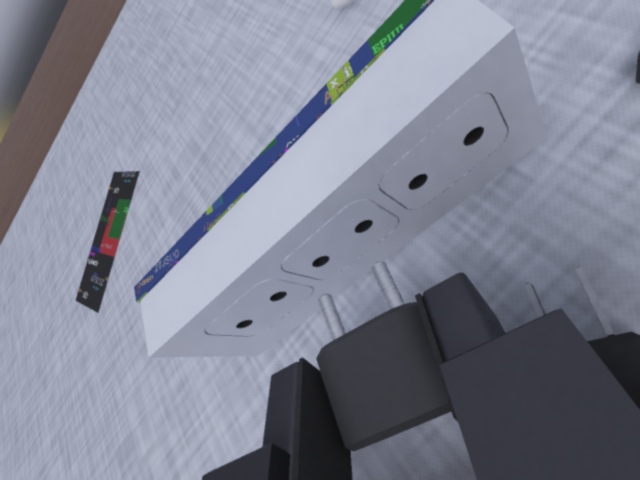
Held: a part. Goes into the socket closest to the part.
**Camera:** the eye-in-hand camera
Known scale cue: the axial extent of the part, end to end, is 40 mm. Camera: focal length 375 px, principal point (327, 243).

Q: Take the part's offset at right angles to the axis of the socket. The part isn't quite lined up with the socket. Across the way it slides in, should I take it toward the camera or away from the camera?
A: away

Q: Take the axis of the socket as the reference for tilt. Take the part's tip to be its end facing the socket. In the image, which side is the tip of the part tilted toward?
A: Right

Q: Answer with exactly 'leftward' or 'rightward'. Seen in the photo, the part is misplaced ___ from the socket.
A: leftward

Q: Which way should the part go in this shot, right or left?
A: It should go right.

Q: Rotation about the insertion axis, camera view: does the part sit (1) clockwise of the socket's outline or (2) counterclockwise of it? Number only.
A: 1
